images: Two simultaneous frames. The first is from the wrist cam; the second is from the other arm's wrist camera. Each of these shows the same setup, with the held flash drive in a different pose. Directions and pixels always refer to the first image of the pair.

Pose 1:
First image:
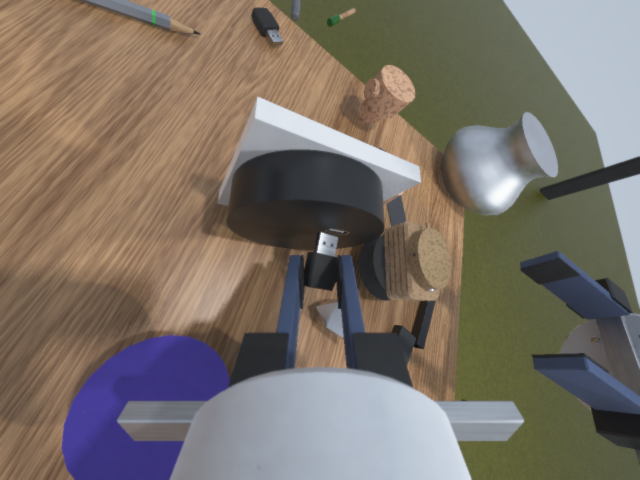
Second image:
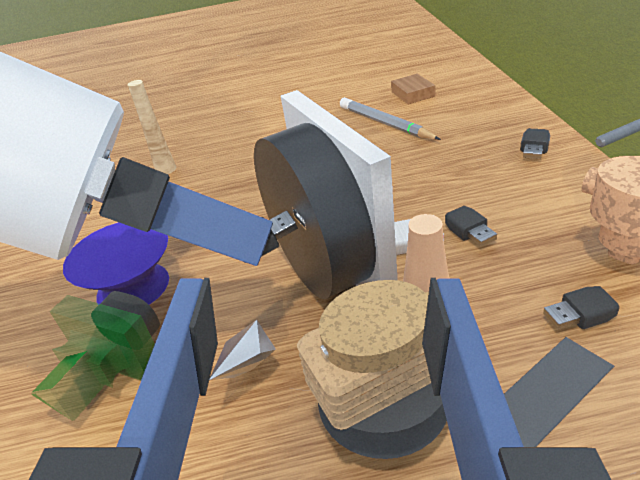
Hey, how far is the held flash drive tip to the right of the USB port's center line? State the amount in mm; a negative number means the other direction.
-5.4
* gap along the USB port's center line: 1.9 mm

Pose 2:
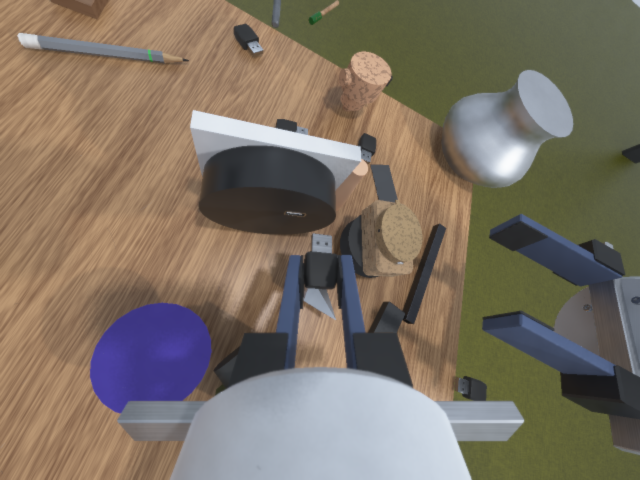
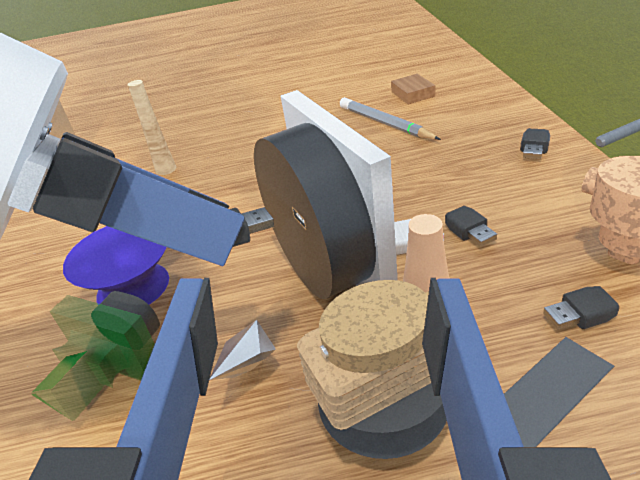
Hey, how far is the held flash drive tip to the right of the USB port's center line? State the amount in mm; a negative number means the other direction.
16.8
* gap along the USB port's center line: 18.2 mm

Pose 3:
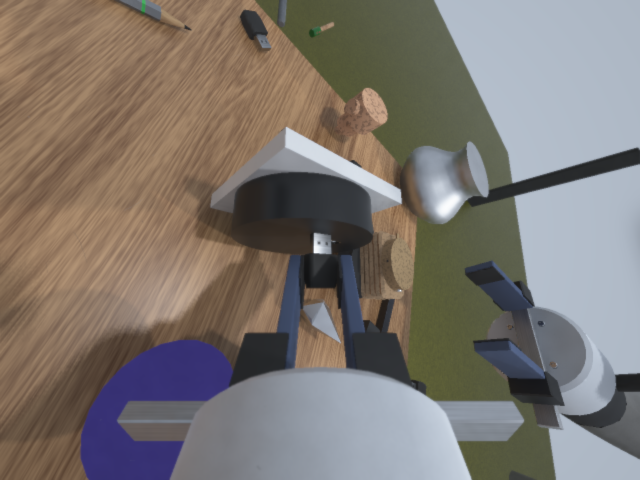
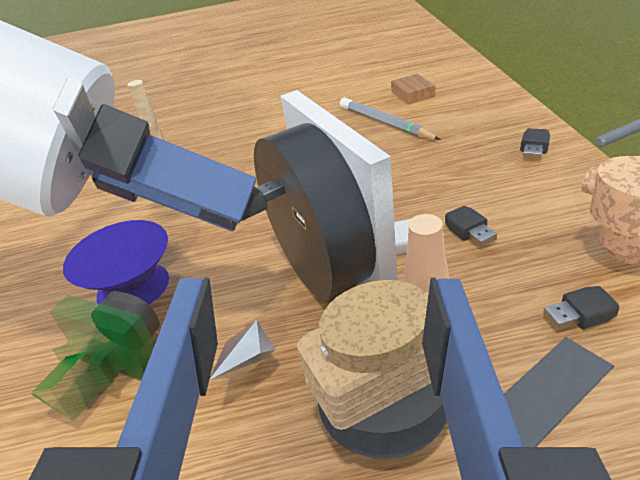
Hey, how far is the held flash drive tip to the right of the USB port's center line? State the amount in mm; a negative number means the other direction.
-6.1
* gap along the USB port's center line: 0.5 mm

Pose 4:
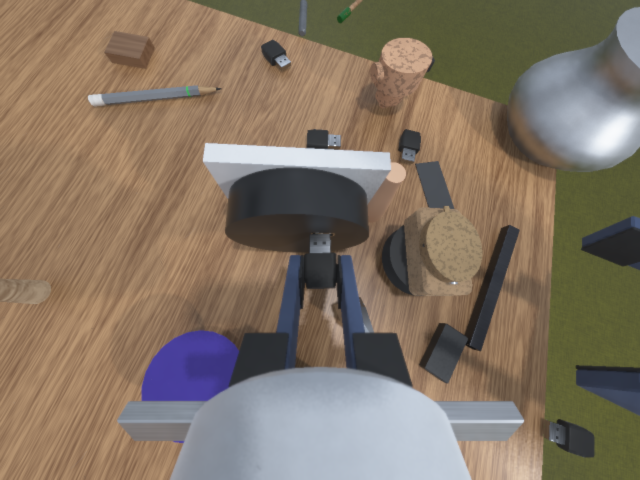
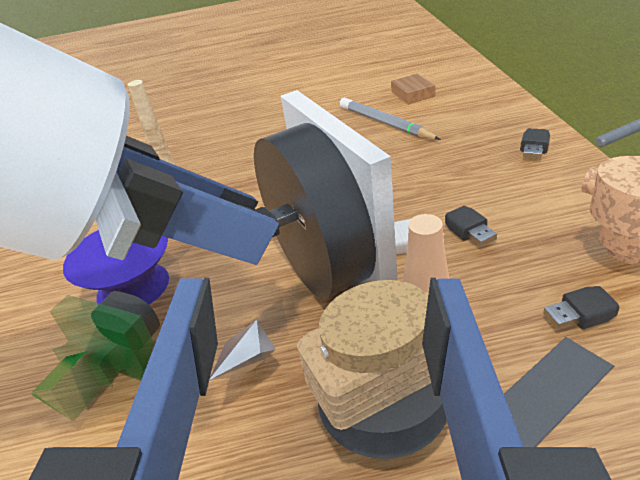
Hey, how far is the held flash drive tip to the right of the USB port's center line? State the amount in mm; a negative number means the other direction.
-1.8
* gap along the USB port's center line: 1.4 mm

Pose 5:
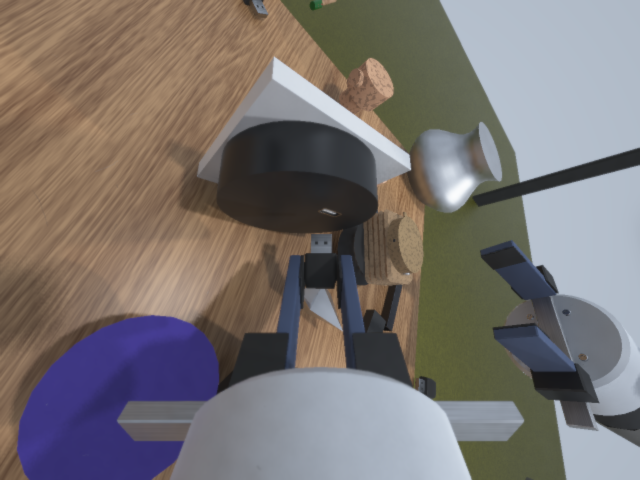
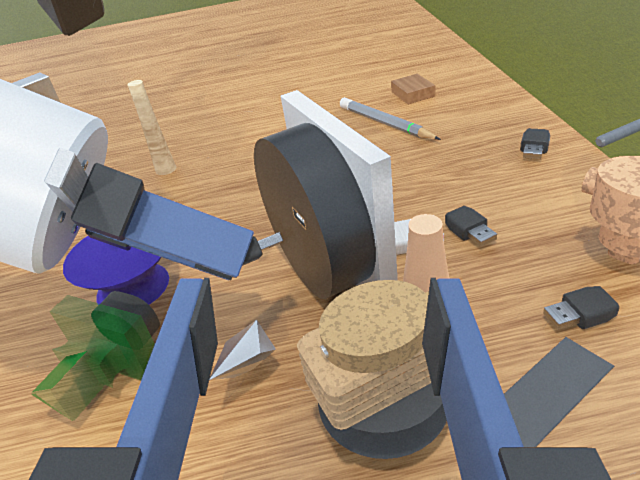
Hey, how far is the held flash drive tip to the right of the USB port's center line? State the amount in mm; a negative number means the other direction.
-5.2
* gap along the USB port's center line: 12.0 mm

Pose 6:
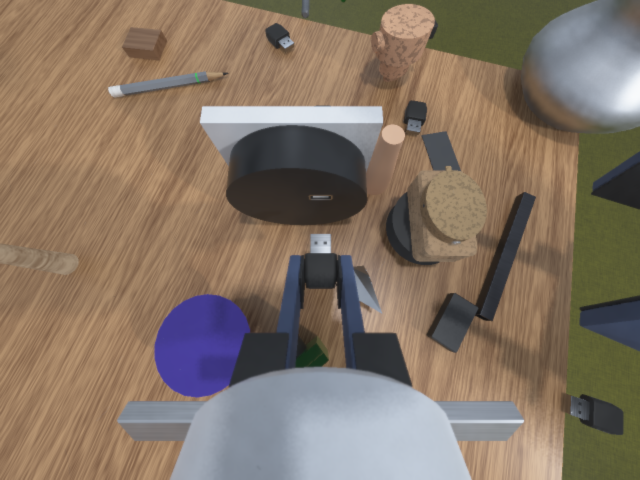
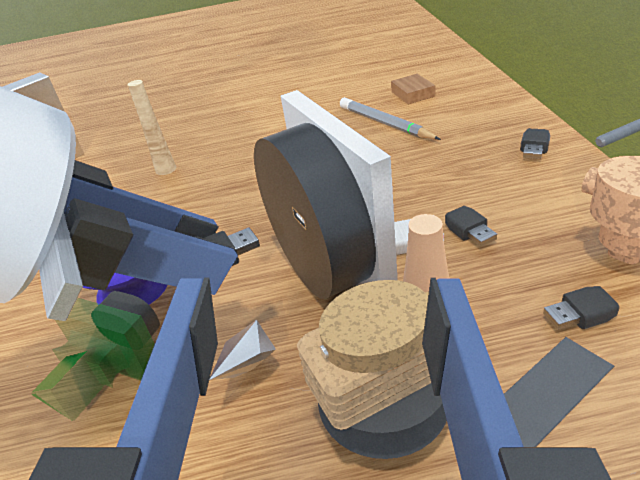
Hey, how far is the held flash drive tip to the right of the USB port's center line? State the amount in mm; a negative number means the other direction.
0.0
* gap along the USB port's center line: 23.9 mm
